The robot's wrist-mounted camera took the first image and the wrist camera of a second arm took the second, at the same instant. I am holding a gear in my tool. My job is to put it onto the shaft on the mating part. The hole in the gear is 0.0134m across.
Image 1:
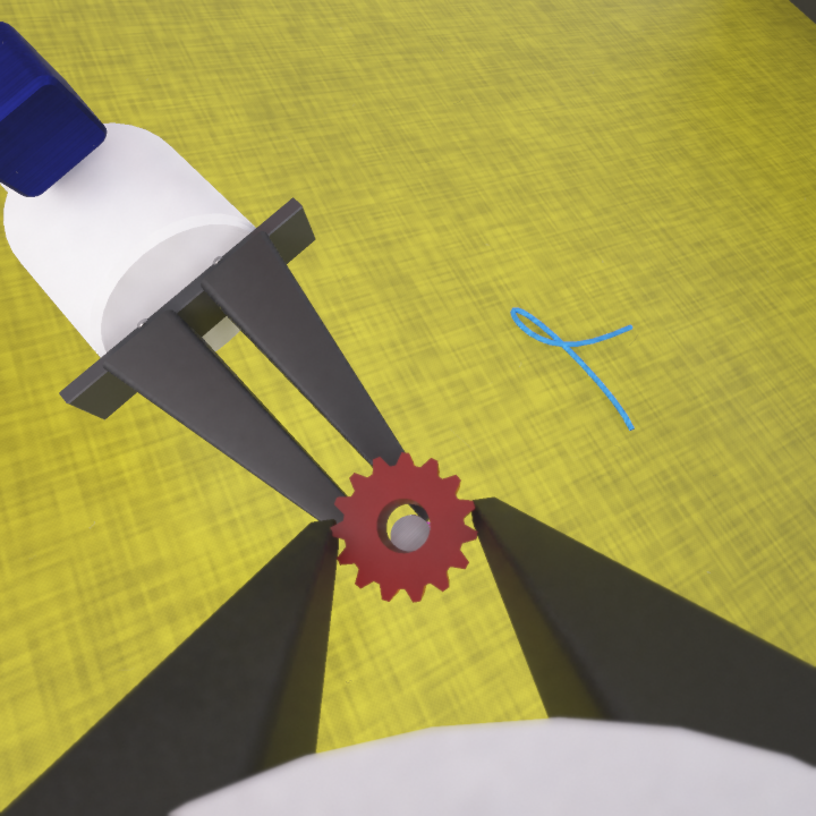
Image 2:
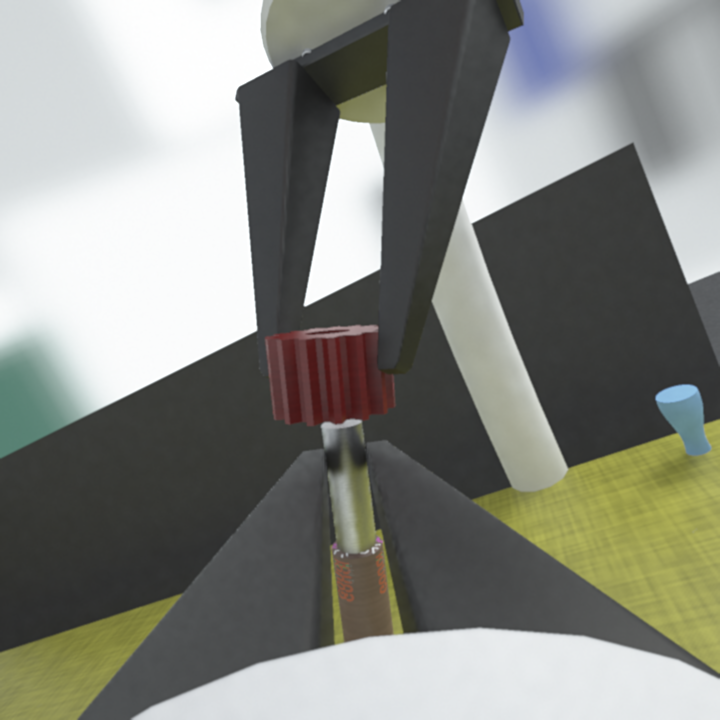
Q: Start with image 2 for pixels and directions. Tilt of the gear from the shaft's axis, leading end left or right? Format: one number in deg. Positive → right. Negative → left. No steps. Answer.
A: -2

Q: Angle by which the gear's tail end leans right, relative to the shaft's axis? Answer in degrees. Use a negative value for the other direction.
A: +2

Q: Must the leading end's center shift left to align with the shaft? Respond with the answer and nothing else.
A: No

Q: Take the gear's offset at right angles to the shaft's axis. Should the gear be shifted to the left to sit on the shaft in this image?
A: No

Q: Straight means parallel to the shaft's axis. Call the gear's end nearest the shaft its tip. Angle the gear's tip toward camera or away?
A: toward

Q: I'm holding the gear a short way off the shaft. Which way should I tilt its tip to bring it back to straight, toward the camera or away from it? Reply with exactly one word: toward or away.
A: toward

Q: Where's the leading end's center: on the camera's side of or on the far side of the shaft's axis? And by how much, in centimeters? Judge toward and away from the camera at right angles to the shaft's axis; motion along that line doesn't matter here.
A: 0.19 cm to the camera's side

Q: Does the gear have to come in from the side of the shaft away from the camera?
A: No
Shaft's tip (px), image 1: (411, 536)
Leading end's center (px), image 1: (409, 527)
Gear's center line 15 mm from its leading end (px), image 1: (405, 526)
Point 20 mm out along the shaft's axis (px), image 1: (409, 535)
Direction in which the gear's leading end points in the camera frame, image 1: [0.07, 0.23, 0.97]
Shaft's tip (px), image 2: (341, 423)
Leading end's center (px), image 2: (334, 408)
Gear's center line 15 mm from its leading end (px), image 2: (330, 359)
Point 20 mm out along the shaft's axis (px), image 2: (333, 358)
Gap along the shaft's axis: 0.52 cm
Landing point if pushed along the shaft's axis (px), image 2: (336, 425)
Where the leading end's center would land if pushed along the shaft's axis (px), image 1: (410, 527)

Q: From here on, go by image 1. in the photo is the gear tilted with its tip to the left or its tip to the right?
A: right
